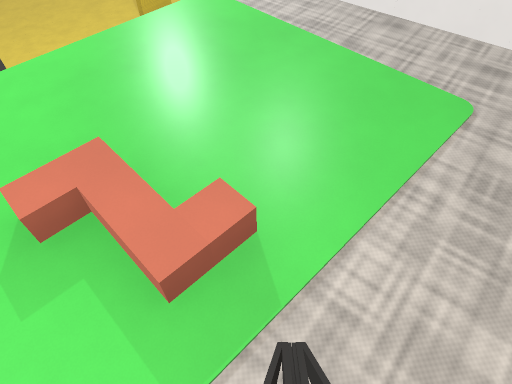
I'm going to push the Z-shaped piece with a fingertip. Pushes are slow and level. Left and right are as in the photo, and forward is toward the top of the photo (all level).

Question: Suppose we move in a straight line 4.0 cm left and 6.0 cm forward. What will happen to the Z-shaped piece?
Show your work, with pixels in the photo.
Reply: The push goes from (291, 348) to (195, 213).
In the photo, it goes mostly up.
The center of mass is at (129, 210).
The push's line passes right of the center of mass.
Pushing up, right of the center of mass, turns it counterclockwise.
Answer: It slides, and turns counterclockwise by about 15° (seen from above).

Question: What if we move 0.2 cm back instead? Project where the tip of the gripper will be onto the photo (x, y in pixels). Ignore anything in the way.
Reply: (291, 354)

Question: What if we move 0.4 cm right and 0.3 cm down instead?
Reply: (301, 350)

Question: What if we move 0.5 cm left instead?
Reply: (276, 349)
